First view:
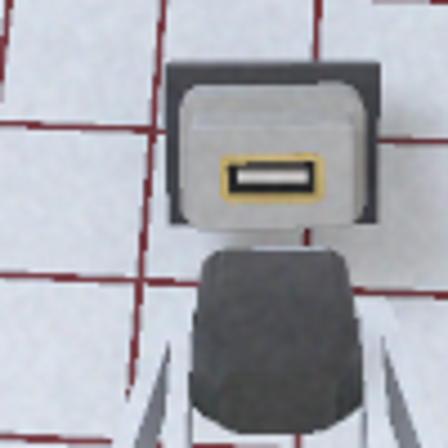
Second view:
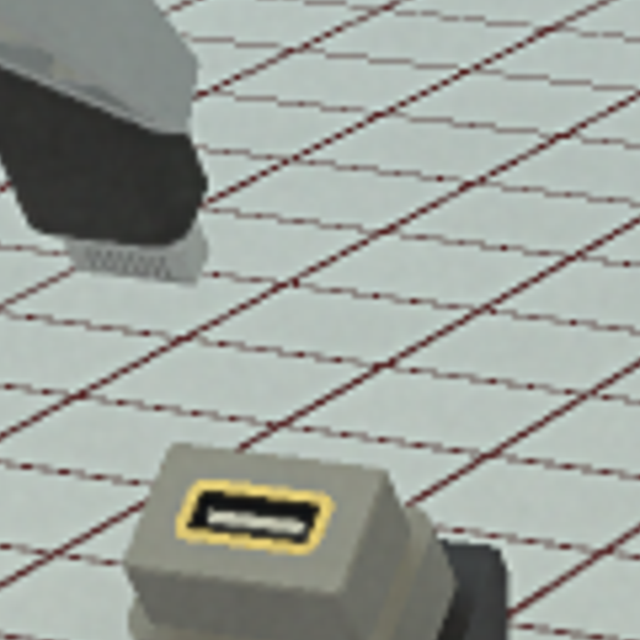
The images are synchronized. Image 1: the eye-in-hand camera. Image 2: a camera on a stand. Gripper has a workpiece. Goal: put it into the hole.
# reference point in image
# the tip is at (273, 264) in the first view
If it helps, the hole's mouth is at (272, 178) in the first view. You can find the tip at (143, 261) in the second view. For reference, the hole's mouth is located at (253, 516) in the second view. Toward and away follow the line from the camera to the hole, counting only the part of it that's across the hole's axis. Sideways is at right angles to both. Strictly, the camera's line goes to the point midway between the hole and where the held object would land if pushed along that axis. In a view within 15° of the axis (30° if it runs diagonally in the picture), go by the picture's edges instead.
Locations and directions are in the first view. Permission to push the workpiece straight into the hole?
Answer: Yes. It's lined up and straight, so slide it straight in.
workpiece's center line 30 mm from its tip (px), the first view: (276, 366)
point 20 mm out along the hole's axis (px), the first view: (272, 220)
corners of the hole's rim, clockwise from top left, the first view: (227, 162), (316, 161), (316, 194), (227, 195)
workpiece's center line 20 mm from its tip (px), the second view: (80, 115)
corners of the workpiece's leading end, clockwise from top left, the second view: (90, 235), (212, 250), (197, 287), (74, 273)
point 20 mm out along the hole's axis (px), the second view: (195, 385)
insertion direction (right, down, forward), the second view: [0.23, 0.52, 0.82]
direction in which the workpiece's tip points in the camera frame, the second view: [0.22, 0.52, 0.82]
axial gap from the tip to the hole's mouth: 37.7 mm
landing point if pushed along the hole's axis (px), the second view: (256, 516)
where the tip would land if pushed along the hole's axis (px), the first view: (273, 177)
